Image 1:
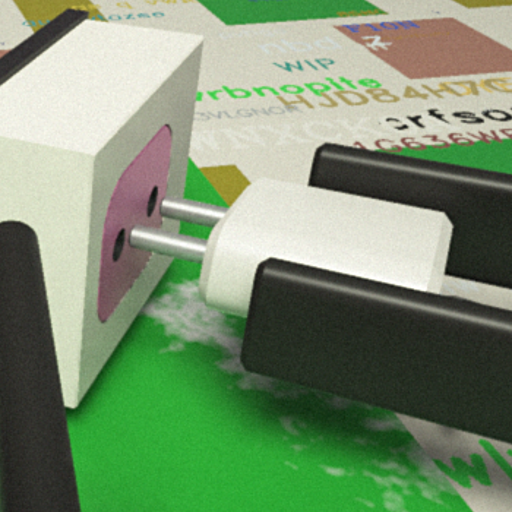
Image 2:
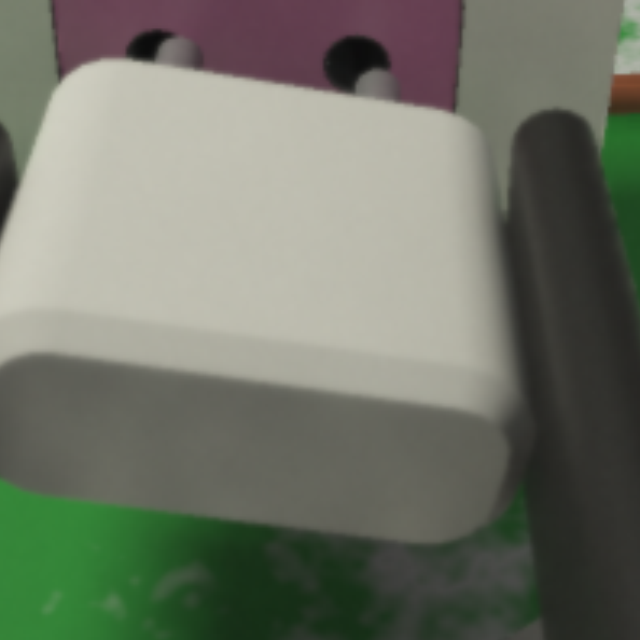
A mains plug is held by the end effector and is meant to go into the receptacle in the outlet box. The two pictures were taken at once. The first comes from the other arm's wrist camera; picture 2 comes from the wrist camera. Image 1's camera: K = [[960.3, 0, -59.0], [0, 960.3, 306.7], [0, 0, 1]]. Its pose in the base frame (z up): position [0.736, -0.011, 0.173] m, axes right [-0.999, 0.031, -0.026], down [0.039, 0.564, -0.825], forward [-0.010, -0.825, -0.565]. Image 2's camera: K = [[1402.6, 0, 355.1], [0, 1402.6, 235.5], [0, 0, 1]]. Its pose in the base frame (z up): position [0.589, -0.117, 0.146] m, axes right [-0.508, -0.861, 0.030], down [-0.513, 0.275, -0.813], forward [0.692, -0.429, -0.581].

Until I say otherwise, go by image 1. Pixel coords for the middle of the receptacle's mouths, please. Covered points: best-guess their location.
[136, 222]
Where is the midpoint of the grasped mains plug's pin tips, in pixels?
[147, 219]
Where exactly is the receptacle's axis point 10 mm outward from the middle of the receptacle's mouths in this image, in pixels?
[187, 234]
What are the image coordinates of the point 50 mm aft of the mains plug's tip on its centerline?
[427, 282]
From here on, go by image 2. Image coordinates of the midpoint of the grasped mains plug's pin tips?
[280, 71]
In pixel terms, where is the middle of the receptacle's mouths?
[258, 62]
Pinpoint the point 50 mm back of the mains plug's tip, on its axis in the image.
[247, 436]
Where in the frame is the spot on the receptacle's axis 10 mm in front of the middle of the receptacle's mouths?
[251, 115]
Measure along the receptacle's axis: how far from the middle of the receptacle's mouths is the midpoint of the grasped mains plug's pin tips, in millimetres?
1 mm
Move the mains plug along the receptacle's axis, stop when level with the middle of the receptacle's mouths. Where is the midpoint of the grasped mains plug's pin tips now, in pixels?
[280, 64]
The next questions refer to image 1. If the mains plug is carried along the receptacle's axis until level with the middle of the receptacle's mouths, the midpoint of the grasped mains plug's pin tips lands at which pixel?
[140, 218]
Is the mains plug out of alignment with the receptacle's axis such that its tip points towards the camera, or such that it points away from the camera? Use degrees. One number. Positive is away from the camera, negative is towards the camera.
0
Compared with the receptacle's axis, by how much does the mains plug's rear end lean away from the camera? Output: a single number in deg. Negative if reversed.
0
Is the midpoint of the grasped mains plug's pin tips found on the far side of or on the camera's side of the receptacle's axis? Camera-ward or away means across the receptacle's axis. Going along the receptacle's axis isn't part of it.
Far side
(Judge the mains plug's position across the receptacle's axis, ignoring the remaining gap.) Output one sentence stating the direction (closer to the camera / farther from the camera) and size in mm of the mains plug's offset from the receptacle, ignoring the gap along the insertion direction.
The mains plug is 2 mm farther from the camera.
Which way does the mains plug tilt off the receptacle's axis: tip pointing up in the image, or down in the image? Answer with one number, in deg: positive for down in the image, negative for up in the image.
0
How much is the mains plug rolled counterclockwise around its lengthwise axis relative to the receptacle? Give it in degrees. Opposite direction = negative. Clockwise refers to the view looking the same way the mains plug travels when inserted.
-9
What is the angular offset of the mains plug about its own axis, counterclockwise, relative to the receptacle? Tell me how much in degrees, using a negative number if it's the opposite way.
-9
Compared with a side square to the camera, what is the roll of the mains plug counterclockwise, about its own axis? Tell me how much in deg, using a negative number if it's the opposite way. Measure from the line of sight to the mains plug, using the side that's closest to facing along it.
21
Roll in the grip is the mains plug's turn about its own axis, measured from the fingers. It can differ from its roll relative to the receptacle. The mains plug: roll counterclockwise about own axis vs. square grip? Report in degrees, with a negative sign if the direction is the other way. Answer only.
-10
